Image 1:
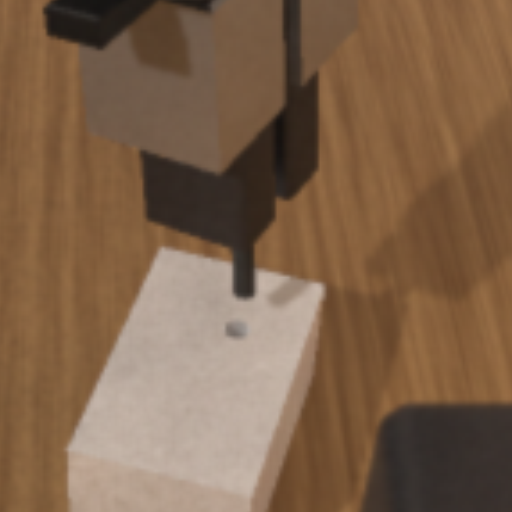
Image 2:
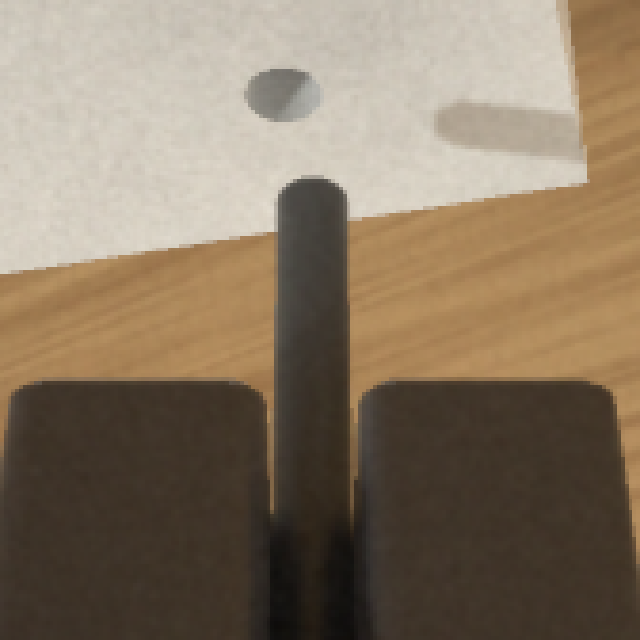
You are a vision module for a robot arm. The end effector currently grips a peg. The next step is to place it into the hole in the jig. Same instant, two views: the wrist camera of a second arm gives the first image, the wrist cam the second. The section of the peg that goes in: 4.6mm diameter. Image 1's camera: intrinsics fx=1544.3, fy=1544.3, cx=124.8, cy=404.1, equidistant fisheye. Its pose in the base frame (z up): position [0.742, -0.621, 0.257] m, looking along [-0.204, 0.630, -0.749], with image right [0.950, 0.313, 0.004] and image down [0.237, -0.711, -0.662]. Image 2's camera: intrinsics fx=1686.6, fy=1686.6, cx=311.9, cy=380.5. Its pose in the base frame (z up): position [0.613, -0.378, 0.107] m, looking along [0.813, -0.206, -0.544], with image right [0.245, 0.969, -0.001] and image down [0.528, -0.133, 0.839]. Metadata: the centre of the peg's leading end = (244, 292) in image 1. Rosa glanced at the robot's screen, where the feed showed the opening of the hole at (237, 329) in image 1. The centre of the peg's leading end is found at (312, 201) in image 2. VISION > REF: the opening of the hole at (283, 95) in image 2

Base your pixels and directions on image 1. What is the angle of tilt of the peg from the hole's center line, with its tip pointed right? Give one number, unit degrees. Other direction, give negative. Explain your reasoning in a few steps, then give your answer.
Tip at (244, 292)
10 mm back along its center line: (243, 254)
If it were straight, that would be at (247, 256)
The difference has a component of 4.3 px left
At about 5.01 px/mm, that's 4.3 / 5.01 = 0.9 mm
Its tail end leans asin(0.9 / 10) = 5° that way, so its tip points right
=> 5
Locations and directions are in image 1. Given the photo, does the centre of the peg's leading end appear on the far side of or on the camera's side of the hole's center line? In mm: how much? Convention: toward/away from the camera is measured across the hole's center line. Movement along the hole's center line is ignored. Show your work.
Image 1: tip at (244, 292), hole at (237, 329)
Image 2: tip at (312, 201), hole at (283, 95)
Let g be the gap along the axis, d the offset away from image 1's camera, and s the offset to the right in image 1
s ≈ 0.9 mm
In image 1 it looks 7.7 mm out along the axis: 0.7 g + 0.71 d = 7.7
In image 2 it looks 6.8 mm out along the axis: 0.74 g - 0.31 d + 0.6 s = 6.8
Solving: g = 9.2 mm, d = 1.8 mm
=> far side, 1.8 mm
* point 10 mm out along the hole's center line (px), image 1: (240, 295)
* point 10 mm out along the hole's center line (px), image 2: (282, 210)
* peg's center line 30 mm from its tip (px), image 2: (312, 599)
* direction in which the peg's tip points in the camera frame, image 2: [0.00, -0.78, 0.62]
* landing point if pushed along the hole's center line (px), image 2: (312, 95)
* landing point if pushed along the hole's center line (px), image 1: (241, 324)
